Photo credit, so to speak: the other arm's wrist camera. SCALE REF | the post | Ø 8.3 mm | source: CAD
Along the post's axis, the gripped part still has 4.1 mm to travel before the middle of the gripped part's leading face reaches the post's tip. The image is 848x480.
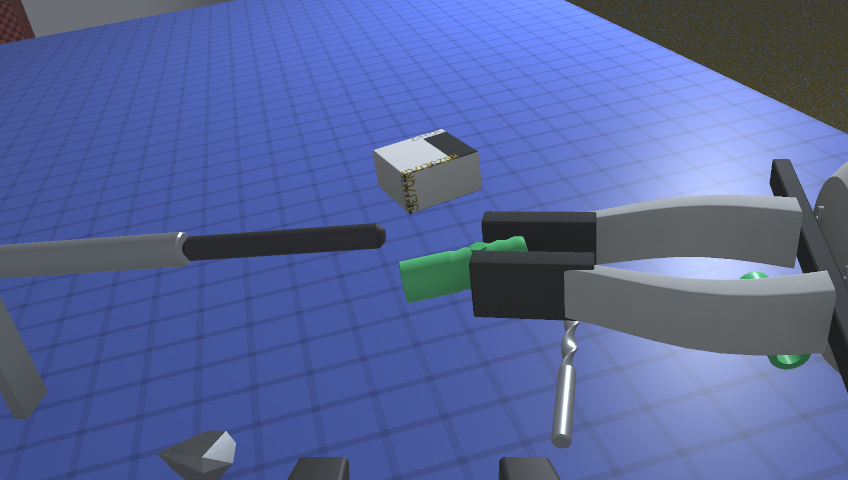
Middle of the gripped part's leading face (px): (402, 282)
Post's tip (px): (384, 235)
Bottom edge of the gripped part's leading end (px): (407, 303)
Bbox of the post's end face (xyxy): [383, 228, 386, 242]
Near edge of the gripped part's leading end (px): (402, 282)
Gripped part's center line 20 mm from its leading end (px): (462, 269)
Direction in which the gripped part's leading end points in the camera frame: [-0.98, 0.21, -0.01]
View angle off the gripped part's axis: 88°
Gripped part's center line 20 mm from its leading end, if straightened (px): (463, 279)
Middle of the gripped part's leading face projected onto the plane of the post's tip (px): (390, 283)

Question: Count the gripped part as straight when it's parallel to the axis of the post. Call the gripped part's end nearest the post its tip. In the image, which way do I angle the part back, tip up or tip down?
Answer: Tip up

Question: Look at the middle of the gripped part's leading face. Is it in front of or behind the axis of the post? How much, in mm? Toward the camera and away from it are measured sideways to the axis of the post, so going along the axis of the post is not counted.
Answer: Behind, 5.0 mm

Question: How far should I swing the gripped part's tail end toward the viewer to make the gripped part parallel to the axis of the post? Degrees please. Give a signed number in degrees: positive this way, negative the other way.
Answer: 9

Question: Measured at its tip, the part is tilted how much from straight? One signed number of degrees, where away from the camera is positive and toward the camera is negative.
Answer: -9°
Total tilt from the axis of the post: 12°
